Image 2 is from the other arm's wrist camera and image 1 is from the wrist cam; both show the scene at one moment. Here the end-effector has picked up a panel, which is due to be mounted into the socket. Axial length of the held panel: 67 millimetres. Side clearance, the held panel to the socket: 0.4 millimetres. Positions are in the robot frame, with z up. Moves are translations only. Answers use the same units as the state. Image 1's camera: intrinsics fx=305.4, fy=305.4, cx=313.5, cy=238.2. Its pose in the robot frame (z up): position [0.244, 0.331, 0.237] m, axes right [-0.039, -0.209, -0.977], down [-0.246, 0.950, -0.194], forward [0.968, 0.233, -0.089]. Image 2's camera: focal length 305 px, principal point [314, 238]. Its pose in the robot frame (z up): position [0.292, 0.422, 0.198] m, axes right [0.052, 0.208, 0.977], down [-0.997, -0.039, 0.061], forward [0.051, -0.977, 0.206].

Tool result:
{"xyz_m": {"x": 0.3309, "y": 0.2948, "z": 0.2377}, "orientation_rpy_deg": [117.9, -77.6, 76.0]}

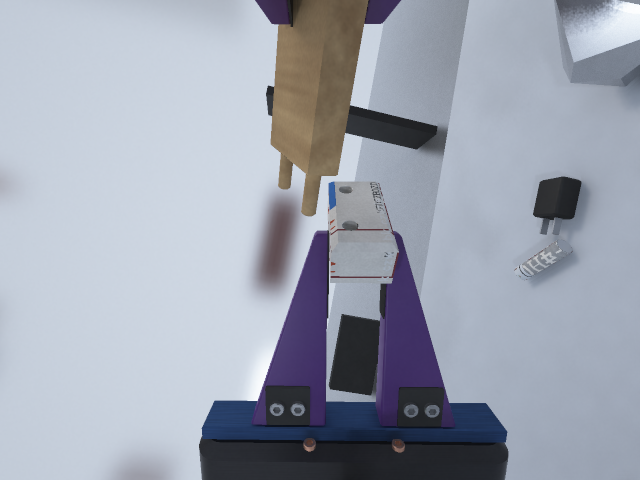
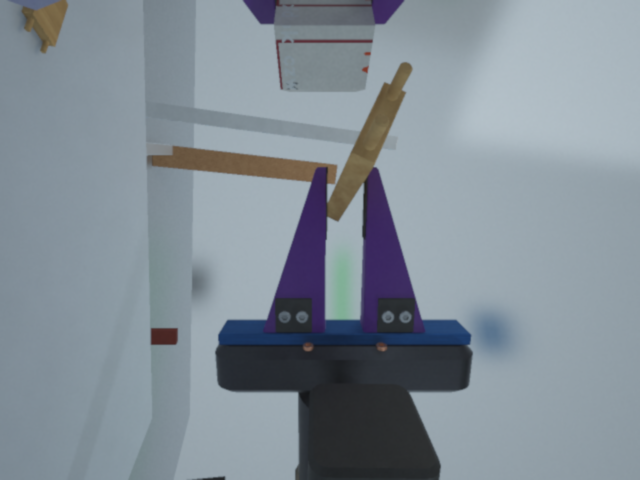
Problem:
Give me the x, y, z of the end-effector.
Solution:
{"x": 0.3309, "y": 0.2948, "z": 0.2377}

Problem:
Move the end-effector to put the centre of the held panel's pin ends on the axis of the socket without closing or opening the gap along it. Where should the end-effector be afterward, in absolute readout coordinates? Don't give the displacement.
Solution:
{"x": 0.3370, "y": 0.2876, "z": 0.2209}
